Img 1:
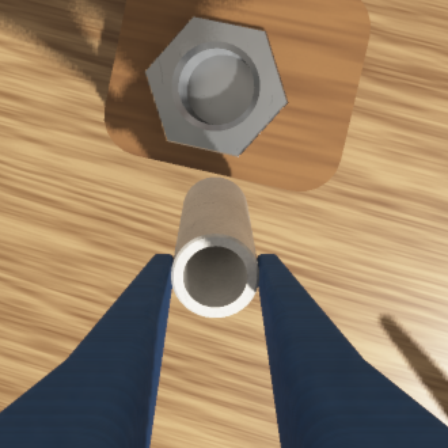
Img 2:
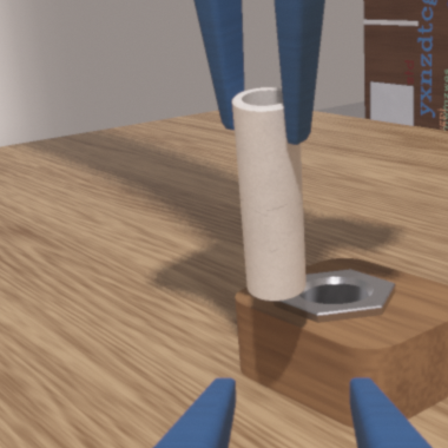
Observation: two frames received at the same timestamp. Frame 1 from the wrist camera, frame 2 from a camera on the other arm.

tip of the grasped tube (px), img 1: (215, 208)
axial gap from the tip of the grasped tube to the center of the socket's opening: 13 mm
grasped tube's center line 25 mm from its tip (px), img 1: (215, 233)
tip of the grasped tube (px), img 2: (276, 284)
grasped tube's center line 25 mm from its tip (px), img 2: (272, 208)

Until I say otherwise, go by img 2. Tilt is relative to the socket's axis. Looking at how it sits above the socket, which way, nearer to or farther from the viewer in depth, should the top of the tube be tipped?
Away from the viewer

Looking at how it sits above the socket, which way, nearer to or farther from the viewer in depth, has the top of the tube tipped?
Toward the viewer
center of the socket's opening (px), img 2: (335, 290)

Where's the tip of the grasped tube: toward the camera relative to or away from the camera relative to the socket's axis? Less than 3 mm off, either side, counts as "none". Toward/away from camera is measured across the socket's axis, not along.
toward
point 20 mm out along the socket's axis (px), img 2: (333, 232)
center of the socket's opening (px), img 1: (215, 86)
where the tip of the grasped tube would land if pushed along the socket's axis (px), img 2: (278, 325)
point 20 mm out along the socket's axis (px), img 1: (207, 81)
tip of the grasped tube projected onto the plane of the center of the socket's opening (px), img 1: (220, 204)
